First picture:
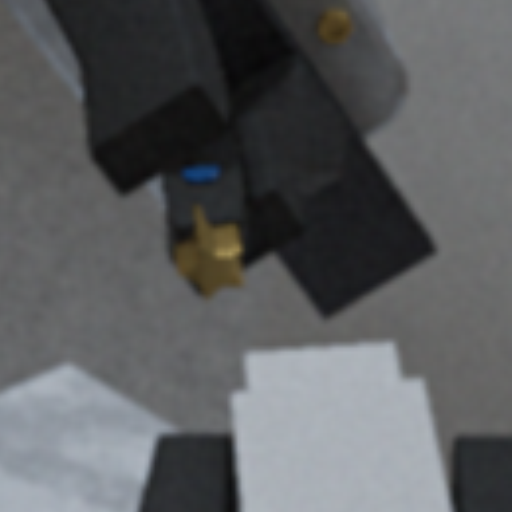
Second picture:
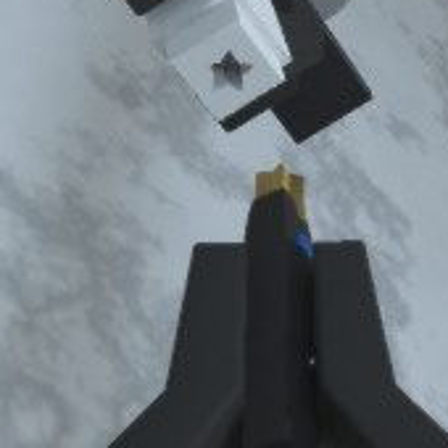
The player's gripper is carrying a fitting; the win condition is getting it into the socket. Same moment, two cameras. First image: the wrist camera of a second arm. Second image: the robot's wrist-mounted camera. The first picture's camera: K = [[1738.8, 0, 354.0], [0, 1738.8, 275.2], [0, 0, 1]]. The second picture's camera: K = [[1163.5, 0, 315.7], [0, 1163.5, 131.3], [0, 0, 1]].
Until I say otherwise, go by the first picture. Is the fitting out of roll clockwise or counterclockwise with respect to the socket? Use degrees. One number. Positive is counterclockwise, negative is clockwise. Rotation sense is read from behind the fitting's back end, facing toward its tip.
-3
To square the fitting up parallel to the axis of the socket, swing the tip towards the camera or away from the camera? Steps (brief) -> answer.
Tip at (213,272)
20 mm back along its center line: (201,182)
If it were straight, that would be at (202,150)
The difference has a component of 29.4 px away from the camera
At about 7.85 px/mm, that's 29.4 / 7.85 = 3.7 mm
Its back end leans asin(3.7 / 20) = 11° that way, so its tip points towards the camera
Final answer: away
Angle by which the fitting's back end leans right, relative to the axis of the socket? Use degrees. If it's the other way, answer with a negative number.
-2
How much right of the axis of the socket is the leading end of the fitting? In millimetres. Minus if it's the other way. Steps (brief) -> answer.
Tip at (213,272), socket at (319,397)
Gap along the axis ≈ 18.0 mm
Pushed straight in, it lands at (225,403)
Its miss has a component of 94.5 px left
Scale that way ≈ 11.55 px/mm
Offset = 94.5 / 11.55 = 8.2 mm
Final answer: -8.2
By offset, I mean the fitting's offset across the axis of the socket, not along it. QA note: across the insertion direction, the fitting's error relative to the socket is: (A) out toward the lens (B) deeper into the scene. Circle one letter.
A
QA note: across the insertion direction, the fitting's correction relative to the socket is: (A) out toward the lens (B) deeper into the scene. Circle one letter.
B
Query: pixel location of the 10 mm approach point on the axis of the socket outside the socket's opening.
(308,322)
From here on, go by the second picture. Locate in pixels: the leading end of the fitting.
(279,179)
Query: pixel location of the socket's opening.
(228,72)
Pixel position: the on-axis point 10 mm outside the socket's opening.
(237,108)
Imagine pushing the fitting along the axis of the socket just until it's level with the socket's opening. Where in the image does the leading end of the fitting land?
(259,110)
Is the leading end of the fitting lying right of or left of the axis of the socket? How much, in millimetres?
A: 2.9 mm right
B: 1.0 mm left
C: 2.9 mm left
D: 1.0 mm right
A
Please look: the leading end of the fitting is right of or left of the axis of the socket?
right
